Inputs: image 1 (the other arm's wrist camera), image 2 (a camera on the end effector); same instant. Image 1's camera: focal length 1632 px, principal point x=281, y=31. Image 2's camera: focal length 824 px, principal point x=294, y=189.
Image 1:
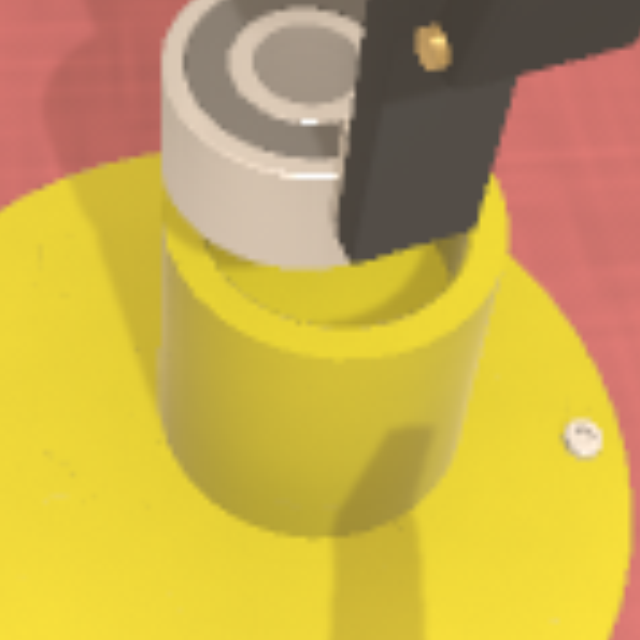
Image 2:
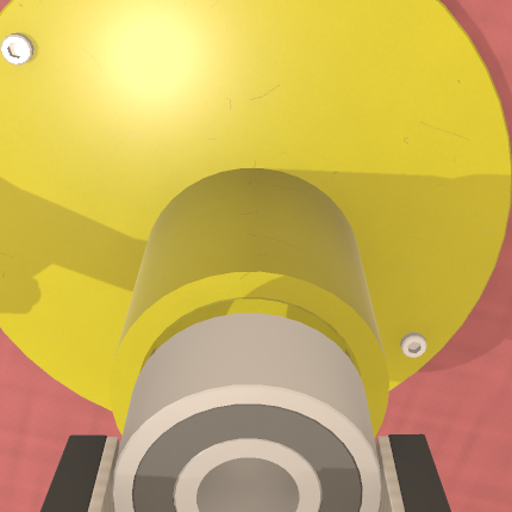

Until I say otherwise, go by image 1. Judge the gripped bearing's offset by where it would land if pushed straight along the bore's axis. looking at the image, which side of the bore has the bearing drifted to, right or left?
left
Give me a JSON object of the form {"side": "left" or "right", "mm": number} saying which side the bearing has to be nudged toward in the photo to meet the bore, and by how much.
{"side": "right", "mm": 7}
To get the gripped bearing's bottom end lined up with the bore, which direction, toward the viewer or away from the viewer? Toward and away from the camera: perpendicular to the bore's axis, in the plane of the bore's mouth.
Away
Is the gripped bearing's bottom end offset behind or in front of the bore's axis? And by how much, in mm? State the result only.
In front, 4 mm
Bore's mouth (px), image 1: x=336, y=211
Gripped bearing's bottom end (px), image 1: x=298, y=156
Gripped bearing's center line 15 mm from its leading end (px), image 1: x=305, y=86
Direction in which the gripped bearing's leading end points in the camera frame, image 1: [-0.06, 0.71, 0.70]
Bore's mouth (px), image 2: x=250, y=395
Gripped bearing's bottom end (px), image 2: x=249, y=415
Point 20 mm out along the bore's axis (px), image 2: x=249, y=466
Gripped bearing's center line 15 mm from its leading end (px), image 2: x=248, y=476
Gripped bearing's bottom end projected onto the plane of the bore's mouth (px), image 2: x=250, y=362
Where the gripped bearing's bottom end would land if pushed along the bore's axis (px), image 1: x=291, y=224
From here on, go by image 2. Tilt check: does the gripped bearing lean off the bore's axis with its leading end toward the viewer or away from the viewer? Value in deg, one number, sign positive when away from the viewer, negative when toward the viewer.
0
